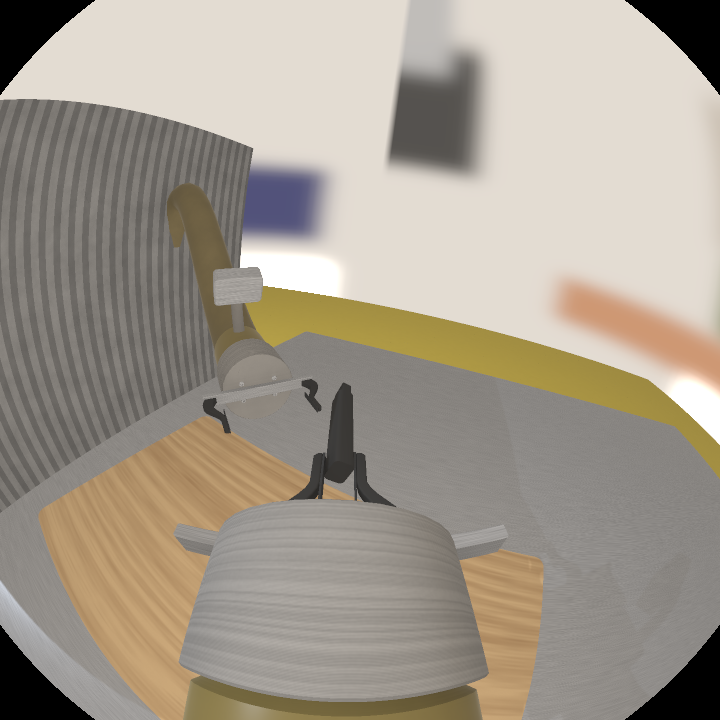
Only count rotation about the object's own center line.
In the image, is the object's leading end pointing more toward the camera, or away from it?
away

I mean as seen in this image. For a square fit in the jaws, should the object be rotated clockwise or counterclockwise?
counterclockwise

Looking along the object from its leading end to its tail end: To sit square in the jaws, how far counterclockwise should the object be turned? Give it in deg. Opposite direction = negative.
-30

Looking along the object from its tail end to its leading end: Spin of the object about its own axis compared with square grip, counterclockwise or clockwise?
clockwise

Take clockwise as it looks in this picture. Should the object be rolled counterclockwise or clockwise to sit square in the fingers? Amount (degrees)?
counterclockwise, 30°
